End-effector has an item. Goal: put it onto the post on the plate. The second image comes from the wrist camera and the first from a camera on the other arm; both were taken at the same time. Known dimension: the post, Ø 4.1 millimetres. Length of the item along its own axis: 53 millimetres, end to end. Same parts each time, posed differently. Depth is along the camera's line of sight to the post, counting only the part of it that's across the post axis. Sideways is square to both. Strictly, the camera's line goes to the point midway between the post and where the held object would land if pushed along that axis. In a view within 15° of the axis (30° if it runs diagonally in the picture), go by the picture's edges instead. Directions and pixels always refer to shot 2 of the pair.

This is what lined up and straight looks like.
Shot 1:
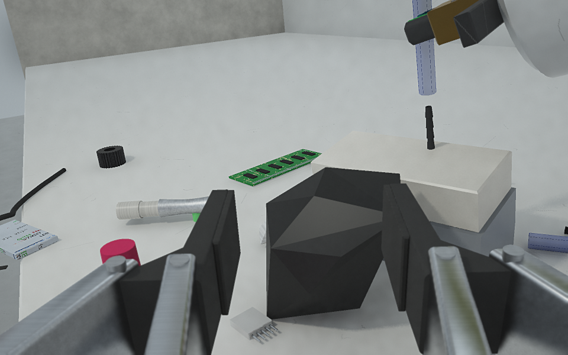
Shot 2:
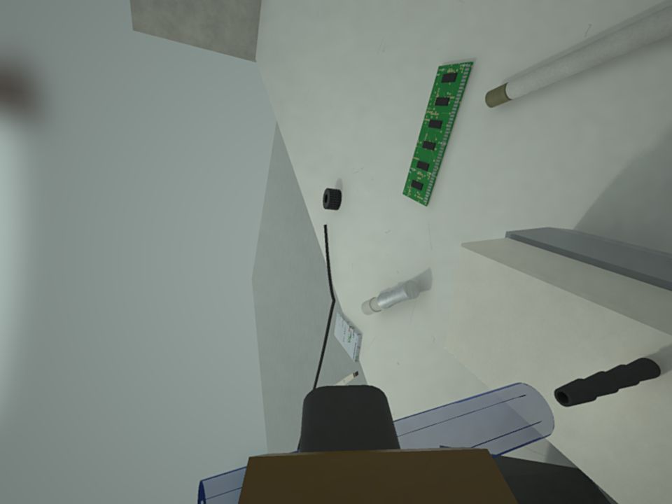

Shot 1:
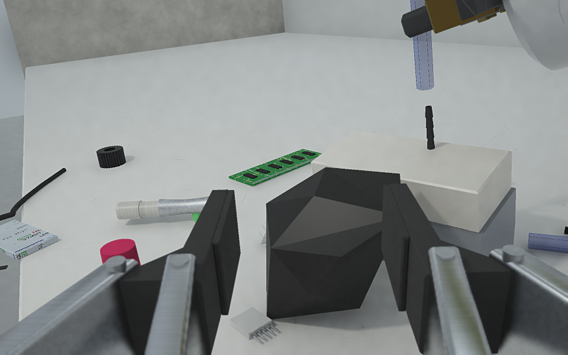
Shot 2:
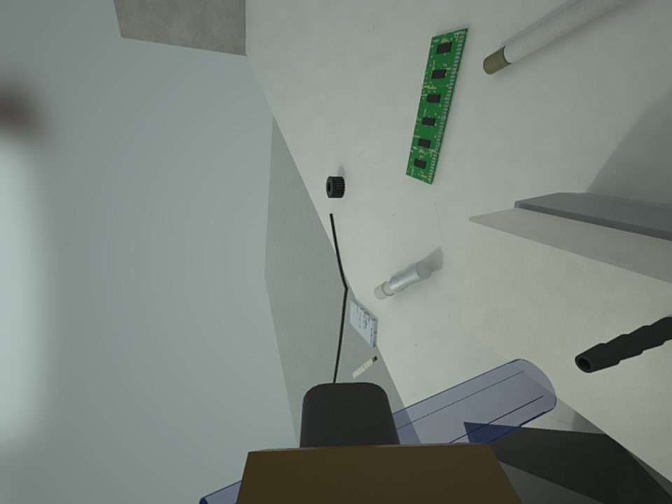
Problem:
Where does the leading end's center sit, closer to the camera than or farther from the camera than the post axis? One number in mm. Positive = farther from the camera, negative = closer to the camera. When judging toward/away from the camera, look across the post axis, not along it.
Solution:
1.0

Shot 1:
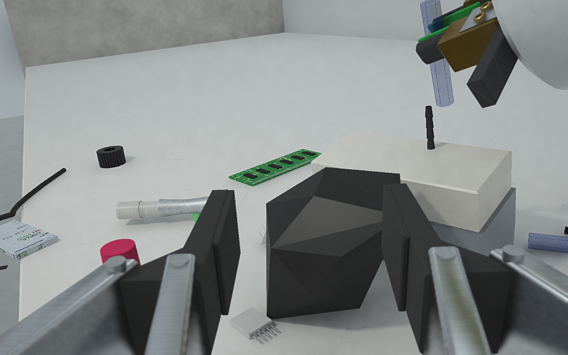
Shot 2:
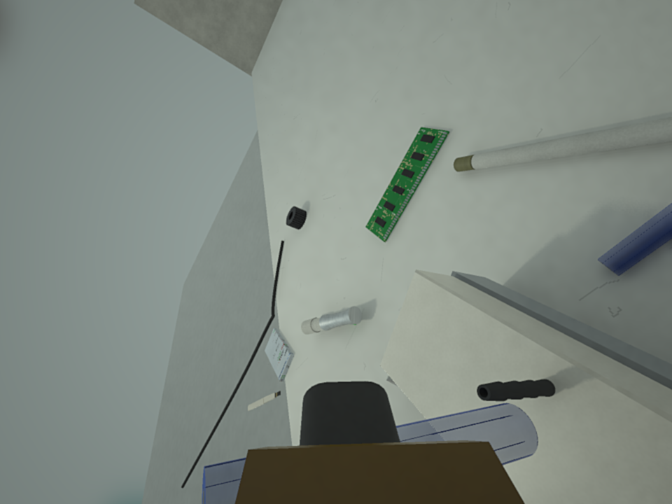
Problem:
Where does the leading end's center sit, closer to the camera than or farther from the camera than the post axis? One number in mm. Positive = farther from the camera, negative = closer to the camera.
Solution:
-6.3
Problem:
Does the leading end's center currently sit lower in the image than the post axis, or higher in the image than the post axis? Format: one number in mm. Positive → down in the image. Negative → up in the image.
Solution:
6.9
